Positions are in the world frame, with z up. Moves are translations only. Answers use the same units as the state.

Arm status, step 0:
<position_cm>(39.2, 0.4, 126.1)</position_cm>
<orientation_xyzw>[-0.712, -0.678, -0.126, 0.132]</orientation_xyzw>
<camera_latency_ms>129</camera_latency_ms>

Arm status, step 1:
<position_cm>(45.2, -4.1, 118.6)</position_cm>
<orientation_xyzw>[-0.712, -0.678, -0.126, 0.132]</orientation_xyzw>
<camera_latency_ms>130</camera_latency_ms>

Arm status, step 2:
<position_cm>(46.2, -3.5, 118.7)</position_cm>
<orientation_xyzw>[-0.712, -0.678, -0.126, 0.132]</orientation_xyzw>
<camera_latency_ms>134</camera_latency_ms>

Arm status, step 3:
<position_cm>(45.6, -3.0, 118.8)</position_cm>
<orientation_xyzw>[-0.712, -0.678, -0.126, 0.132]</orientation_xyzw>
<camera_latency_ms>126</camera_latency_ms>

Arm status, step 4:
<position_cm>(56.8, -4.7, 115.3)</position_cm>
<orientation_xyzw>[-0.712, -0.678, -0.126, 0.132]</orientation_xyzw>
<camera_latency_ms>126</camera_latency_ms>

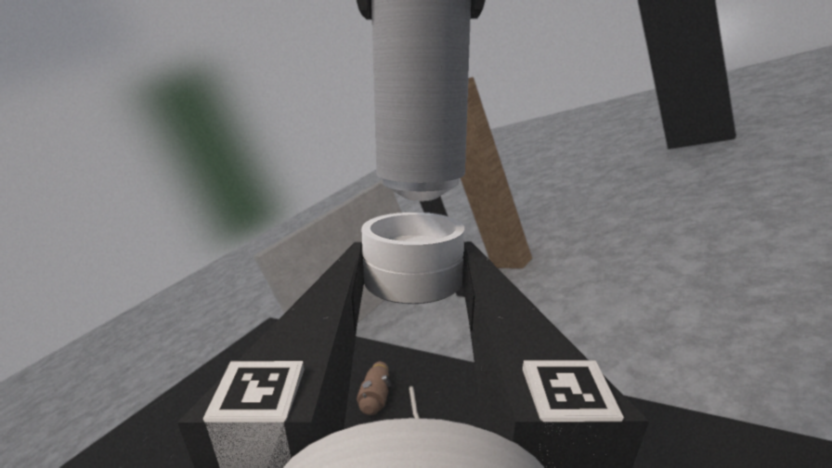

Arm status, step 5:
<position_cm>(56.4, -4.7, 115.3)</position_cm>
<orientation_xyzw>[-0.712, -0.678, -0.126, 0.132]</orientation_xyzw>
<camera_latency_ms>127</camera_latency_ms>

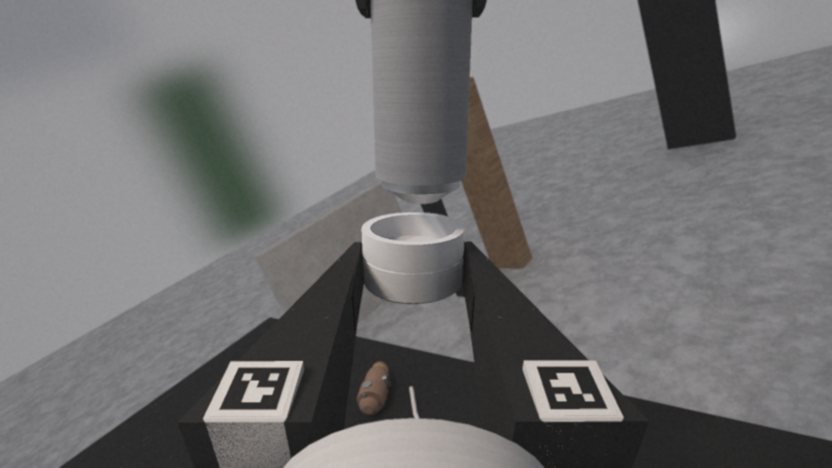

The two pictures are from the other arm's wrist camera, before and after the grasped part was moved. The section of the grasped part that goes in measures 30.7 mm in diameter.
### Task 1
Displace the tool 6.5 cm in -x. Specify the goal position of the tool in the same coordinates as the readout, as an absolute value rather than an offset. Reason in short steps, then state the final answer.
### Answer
Now at (56.4, -4.7, 115.3)
Move by (-6.5, 0.0, 0.0)
x: 56.4 - 6.5 = 49.9
y: -4.7 + 0.0 = -4.7
z: 115.3 + 0.0 = 115.3
=> (49.9, -4.7, 115.3)

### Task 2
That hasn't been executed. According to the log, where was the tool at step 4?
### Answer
(56.8, -4.7, 115.3)

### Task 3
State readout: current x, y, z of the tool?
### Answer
(56.4, -4.7, 115.3)

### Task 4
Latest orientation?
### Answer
[-0.712, -0.678, -0.126, 0.132]
